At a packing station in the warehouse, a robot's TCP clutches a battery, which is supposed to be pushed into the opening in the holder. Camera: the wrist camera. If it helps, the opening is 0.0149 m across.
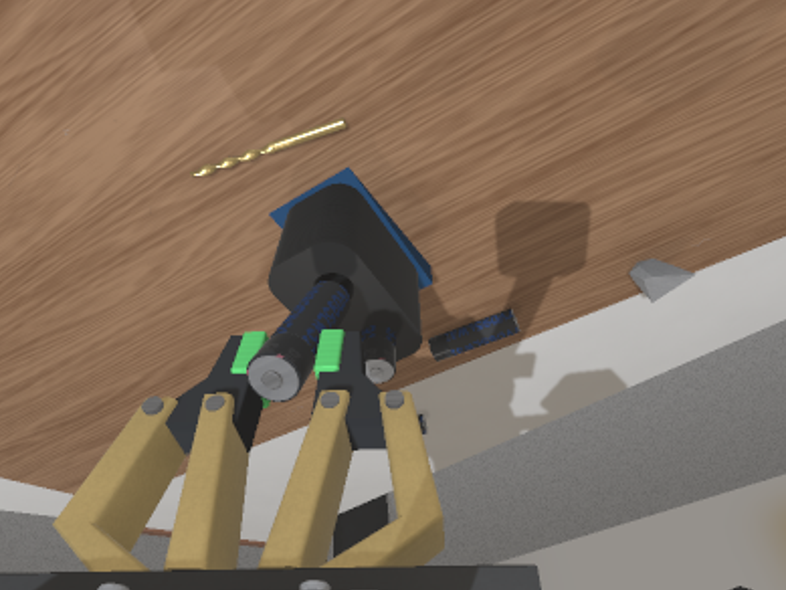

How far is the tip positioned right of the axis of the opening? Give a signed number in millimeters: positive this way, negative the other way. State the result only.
-0.8
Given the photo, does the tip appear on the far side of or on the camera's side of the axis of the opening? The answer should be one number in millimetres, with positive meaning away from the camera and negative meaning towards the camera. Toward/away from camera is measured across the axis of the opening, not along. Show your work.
Tip at (330, 300), opening at (333, 289)
Gap along the axis ≈ 11.2 mm
Pushed straight in, it lands at (333, 279)
Its miss has a component of 9.6 px towards the camera
Scale that way ≈ 2.17 px/mm
Offset = 9.6 / 2.17 = 4.4 mm
Answer: -4.4
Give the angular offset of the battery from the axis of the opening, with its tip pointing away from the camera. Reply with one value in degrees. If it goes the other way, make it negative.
15
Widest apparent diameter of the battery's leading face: 43 px
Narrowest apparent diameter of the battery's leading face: 37 px
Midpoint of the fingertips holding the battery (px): (299, 349)
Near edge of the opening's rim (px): (336, 273)
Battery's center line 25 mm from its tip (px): (306, 333)
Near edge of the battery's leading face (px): (333, 281)
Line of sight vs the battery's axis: 28°
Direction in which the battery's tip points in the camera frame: [0.13, -0.41, 0.90]
